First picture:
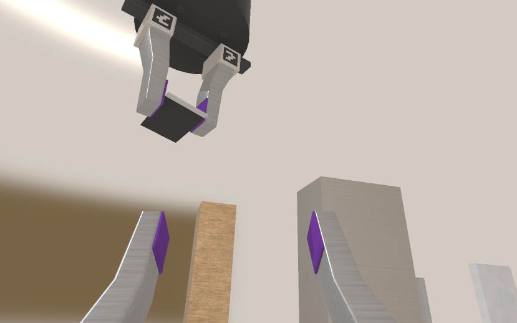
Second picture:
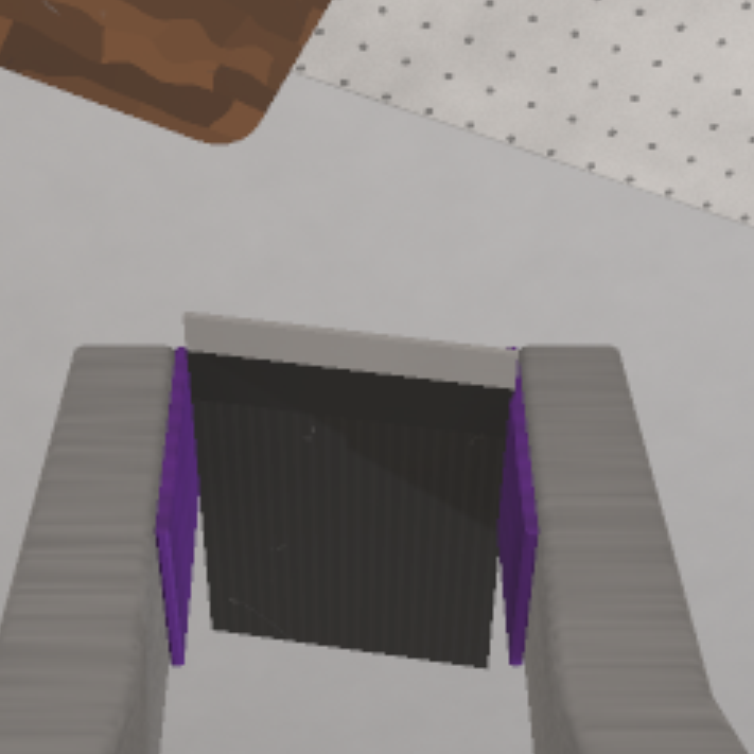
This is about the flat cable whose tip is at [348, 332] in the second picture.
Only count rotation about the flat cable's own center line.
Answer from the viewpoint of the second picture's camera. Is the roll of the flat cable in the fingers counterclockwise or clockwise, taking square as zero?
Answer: clockwise
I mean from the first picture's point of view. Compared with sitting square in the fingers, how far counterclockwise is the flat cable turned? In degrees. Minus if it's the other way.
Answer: -9
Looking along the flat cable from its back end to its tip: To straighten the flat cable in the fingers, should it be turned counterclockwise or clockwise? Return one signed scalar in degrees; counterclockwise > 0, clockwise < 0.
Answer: -9
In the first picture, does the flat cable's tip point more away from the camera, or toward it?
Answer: toward
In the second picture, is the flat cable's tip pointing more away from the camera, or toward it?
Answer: toward
